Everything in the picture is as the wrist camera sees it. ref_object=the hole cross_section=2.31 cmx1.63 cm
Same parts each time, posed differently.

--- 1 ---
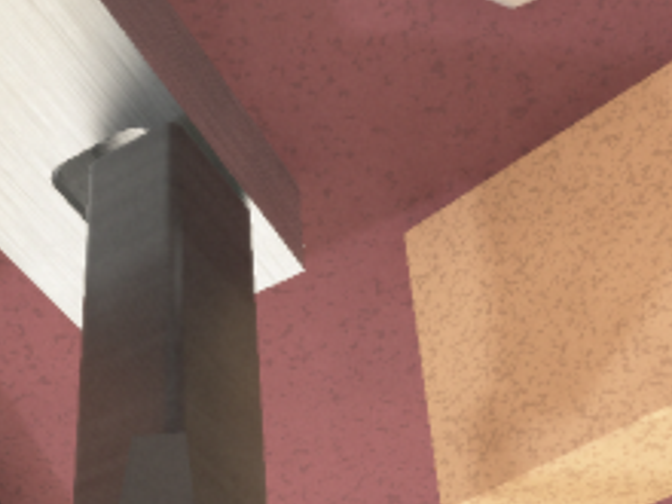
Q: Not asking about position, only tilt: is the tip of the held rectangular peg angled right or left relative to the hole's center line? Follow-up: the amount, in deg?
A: Left, 2°

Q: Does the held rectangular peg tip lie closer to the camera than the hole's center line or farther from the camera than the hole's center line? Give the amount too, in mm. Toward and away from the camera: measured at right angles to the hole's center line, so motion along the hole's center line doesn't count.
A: Closer, 4.5 mm

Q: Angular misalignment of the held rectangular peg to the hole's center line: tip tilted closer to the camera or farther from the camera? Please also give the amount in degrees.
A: Closer, 3°

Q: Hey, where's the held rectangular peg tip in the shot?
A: x=171, y=192

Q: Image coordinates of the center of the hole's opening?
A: x=139, y=203

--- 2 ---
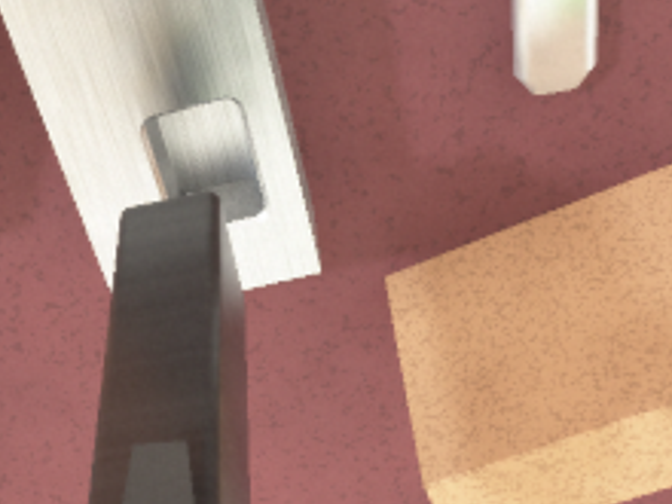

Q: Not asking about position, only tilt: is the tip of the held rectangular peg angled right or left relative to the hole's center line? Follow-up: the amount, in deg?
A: 0°

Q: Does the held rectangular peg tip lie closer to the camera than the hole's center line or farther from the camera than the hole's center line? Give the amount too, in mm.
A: Farther, 0.9 mm

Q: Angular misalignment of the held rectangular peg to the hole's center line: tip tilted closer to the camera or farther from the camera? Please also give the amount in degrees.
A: 0°

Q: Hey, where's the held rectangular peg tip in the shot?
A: x=184, y=261

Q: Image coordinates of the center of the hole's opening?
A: x=206, y=171

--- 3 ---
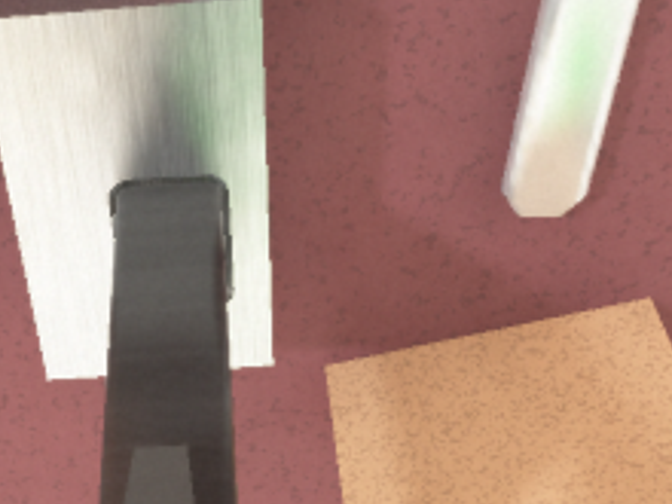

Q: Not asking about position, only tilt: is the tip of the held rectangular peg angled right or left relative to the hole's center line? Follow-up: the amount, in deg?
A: 0°

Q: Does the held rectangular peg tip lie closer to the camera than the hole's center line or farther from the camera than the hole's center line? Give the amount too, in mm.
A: 0.0 mm

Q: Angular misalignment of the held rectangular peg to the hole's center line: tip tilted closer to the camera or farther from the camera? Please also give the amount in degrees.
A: 0°

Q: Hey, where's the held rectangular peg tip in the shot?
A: x=173, y=247

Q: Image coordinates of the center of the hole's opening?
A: x=173, y=246

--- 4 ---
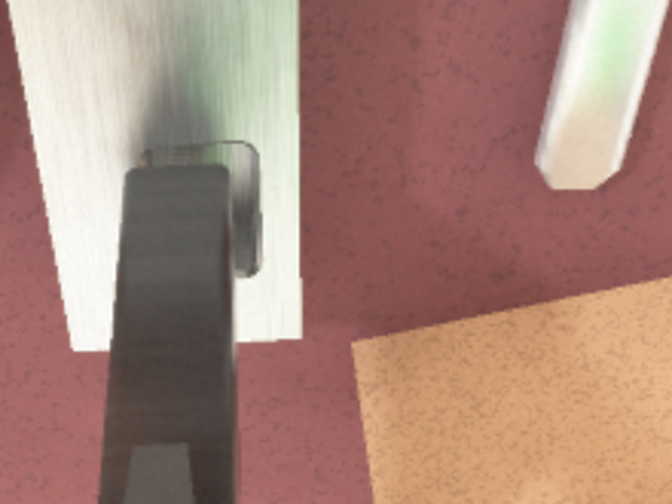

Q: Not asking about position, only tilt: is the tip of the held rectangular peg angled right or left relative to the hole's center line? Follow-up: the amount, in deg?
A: Right, 1°

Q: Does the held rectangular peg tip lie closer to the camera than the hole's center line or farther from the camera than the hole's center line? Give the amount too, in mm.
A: Farther, 0.8 mm

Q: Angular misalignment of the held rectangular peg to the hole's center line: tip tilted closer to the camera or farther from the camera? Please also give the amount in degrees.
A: Closer, 3°

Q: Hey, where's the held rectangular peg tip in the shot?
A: x=181, y=227

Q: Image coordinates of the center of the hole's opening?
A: x=202, y=215

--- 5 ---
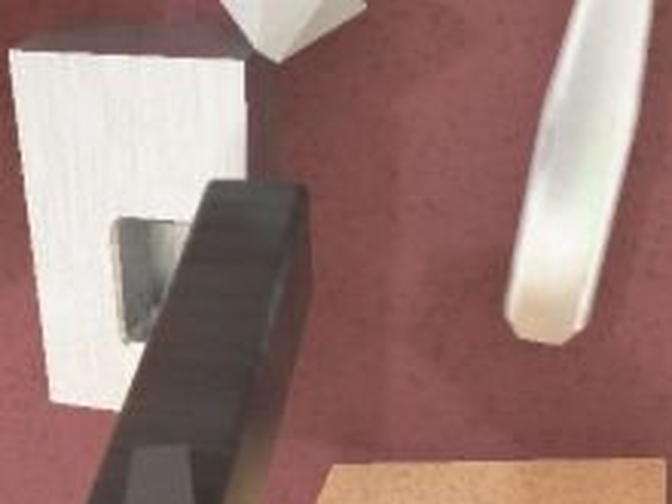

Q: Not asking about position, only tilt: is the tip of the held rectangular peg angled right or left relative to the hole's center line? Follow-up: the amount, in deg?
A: Left, 5°

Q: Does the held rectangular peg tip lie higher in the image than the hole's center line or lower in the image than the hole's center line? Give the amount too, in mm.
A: Higher, 14.2 mm

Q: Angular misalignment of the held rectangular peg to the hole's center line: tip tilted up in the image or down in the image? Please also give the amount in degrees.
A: Up, 12°

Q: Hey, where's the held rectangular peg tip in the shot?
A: x=260, y=243

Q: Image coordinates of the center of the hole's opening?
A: x=163, y=289

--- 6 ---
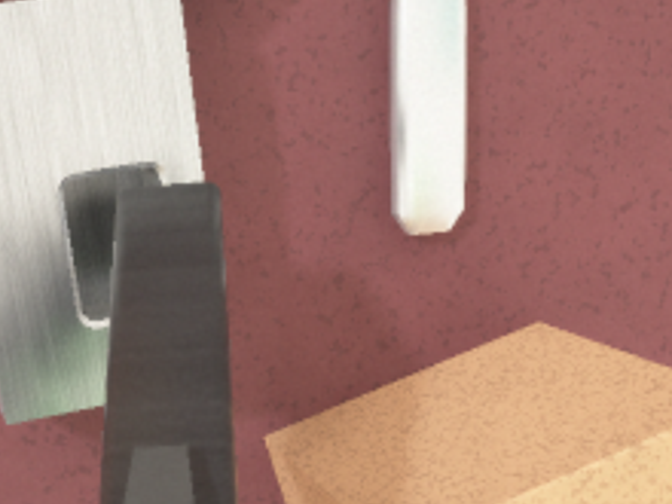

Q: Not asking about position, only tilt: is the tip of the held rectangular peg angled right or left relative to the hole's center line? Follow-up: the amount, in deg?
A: Right, 12°

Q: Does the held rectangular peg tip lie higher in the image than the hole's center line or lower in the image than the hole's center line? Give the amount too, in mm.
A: Higher, 0.7 mm

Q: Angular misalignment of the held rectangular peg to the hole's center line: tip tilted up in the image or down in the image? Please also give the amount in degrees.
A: Up, 28°

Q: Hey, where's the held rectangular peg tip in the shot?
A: x=173, y=247

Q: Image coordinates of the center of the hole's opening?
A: x=122, y=246

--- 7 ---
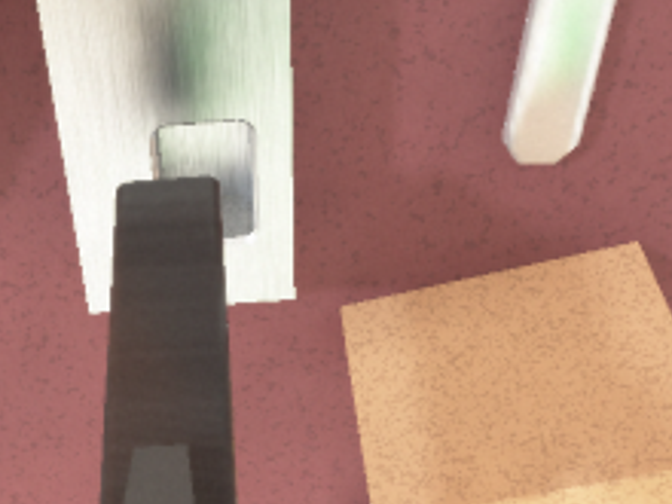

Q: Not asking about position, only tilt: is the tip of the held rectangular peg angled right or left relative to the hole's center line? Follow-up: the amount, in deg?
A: 0°

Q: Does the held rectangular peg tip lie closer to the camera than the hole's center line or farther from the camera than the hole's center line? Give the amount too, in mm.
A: Closer, 6.2 mm

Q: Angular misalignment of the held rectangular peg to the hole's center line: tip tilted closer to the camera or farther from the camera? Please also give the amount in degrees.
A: Closer, 1°

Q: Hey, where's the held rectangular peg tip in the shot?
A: x=172, y=241

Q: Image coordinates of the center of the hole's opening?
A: x=206, y=187

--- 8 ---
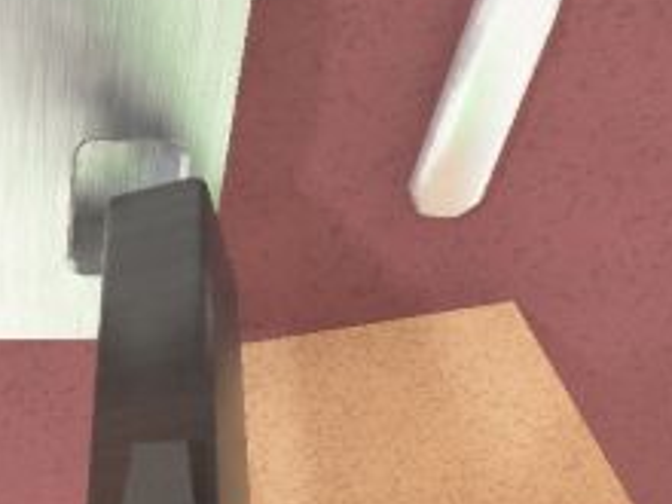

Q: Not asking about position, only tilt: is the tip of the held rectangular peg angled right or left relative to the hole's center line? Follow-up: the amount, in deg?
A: Right, 9°

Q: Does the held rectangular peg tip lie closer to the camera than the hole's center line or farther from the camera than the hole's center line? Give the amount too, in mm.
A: Farther, 3.2 mm

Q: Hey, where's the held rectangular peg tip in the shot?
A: x=173, y=247

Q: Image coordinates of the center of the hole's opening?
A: x=126, y=210
